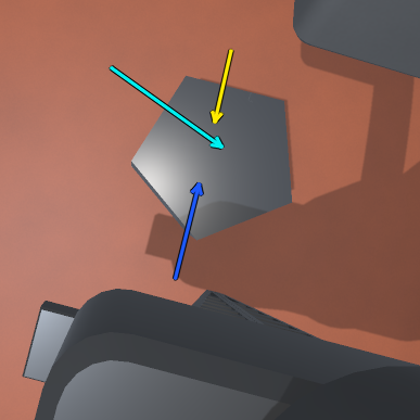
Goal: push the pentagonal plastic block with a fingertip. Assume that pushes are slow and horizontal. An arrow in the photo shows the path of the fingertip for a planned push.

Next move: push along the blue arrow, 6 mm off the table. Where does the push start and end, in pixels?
From [175, 278] to [198, 184]

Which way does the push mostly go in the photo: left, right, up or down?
up

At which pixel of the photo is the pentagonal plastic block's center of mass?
[210, 158]

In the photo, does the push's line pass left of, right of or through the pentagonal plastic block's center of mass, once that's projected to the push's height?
Through it

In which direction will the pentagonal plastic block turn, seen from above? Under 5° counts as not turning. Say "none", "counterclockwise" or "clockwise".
none
